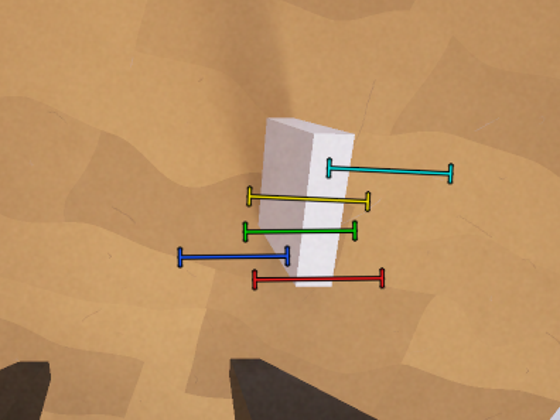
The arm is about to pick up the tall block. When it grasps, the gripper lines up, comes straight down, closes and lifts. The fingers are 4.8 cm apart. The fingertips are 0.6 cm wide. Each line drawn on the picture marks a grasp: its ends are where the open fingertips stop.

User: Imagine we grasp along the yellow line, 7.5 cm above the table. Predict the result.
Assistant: It's held firmly, and lifts cleanly.
